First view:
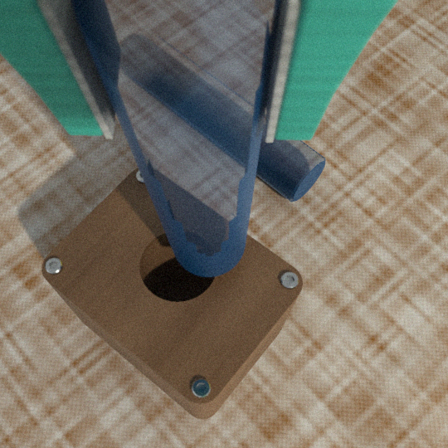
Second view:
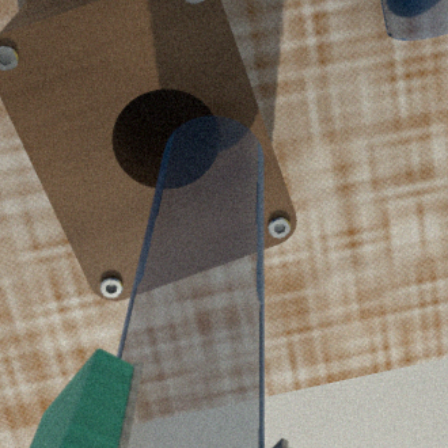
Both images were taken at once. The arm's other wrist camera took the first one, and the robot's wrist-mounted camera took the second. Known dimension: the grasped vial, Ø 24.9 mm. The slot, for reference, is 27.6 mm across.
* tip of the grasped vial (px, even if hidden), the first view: [208, 242]
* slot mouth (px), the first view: [178, 265]
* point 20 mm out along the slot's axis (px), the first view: [174, 239]
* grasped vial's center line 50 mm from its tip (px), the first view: [201, 183]
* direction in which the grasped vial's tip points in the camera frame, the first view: [0.06, 0.17, 0.98]
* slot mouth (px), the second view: [166, 140]
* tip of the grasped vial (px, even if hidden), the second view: [214, 158]
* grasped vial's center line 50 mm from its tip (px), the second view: [199, 286]
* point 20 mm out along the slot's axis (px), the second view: [167, 169]
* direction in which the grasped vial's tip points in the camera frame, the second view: [0.00, -0.44, 0.90]
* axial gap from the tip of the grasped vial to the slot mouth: 0.0092 m
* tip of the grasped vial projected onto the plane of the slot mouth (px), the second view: [211, 145]
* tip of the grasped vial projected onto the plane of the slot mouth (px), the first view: [208, 253]
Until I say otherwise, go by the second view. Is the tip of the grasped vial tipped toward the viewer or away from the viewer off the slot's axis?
toward
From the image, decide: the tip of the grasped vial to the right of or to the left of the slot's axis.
right
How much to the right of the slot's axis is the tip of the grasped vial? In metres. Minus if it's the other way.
0.0114
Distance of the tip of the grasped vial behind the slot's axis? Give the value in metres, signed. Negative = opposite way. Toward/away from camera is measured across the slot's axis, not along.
0.0028
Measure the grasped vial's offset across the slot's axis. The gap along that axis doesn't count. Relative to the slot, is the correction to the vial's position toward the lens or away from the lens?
Toward the lens
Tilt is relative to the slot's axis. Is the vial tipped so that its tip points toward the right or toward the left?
Its tip points toward the right.
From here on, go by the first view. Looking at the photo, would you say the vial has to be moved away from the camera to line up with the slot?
No
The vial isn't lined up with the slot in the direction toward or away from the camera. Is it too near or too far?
Too far
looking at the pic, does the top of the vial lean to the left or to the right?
left
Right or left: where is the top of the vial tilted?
left
